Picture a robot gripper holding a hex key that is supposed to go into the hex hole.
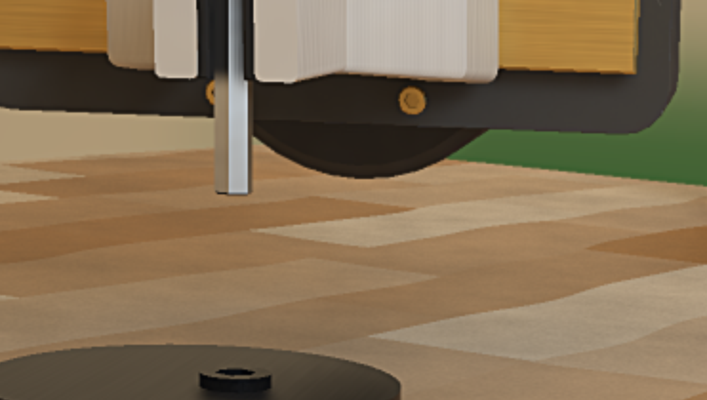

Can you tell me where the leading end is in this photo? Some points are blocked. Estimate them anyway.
(233, 193)
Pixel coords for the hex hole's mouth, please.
(235, 372)
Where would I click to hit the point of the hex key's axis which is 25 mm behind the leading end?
(233, 25)
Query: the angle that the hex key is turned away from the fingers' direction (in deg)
88 degrees
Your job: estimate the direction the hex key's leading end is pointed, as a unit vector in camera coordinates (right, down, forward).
[-0.05, 0.98, 0.20]
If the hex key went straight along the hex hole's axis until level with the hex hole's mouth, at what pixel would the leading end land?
(231, 371)
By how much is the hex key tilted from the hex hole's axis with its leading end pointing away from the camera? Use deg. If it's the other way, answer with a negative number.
-1
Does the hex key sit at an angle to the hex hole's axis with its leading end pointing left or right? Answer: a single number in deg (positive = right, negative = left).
1
